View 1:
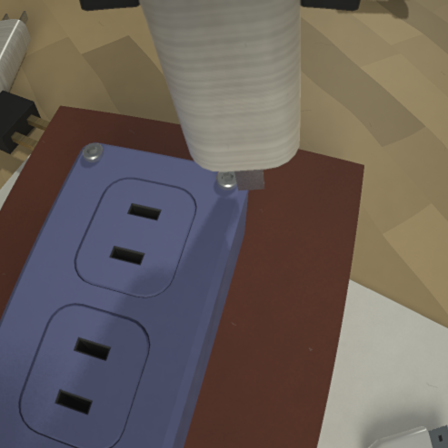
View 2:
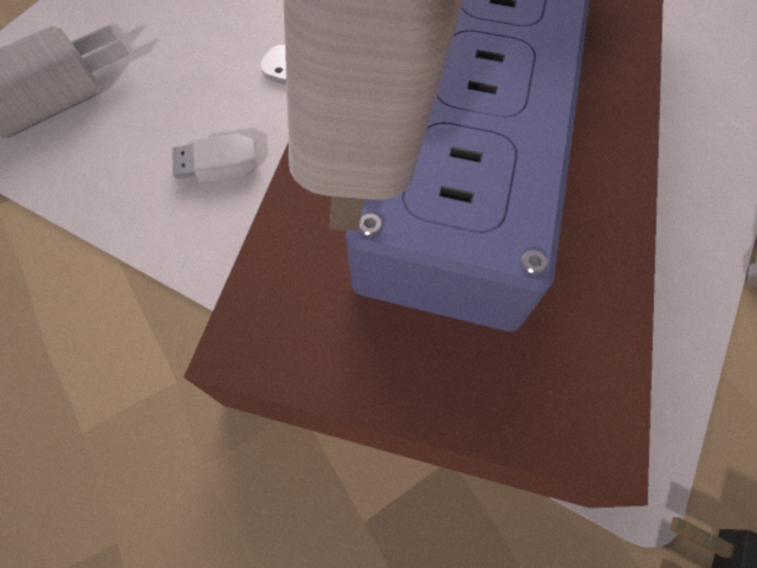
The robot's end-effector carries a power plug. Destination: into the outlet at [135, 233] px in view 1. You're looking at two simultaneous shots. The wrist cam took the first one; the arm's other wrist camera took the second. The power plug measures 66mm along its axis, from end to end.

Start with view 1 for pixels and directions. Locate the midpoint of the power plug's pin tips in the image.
(250, 165)
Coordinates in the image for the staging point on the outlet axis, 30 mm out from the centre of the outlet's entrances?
(111, 157)
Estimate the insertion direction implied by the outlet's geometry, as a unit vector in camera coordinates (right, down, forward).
[0.00, 0.43, 0.90]
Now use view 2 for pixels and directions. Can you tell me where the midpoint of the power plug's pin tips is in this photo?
(344, 204)
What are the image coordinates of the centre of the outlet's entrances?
(461, 174)
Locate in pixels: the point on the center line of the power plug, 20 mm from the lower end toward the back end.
(352, 138)
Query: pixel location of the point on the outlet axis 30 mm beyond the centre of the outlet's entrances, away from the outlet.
(484, 76)
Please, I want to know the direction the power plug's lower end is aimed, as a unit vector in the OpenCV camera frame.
[-0.13, 0.48, 0.86]
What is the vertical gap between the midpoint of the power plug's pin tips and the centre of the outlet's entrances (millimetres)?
7.8
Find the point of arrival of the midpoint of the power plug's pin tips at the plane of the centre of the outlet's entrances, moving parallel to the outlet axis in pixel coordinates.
(346, 223)
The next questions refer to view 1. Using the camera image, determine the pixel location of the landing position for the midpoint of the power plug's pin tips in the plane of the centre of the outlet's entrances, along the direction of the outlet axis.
(248, 184)
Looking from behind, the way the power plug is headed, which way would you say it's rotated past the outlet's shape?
Counterclockwise.
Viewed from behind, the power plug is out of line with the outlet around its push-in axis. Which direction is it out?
Counterclockwise
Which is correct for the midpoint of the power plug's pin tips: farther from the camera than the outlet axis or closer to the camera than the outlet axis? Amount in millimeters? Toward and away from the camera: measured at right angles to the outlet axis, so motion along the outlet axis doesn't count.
11.5 mm farther
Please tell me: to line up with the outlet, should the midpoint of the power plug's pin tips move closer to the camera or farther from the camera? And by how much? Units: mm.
11.5 mm closer
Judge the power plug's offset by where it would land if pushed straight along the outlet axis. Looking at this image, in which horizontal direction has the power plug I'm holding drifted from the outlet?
To the right.
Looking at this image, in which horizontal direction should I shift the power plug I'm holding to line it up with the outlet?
To the left.
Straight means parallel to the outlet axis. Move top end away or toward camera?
away
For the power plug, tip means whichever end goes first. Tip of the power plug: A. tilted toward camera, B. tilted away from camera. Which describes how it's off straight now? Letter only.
B
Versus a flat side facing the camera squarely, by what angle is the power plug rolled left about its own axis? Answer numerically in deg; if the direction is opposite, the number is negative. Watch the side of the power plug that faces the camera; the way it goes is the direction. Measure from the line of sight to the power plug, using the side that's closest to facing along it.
+4
